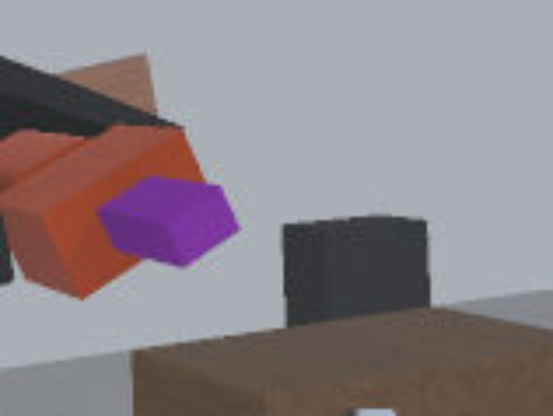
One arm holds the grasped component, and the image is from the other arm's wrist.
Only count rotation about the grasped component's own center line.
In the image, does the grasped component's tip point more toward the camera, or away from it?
toward

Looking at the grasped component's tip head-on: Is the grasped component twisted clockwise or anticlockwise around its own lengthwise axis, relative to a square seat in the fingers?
anticlockwise
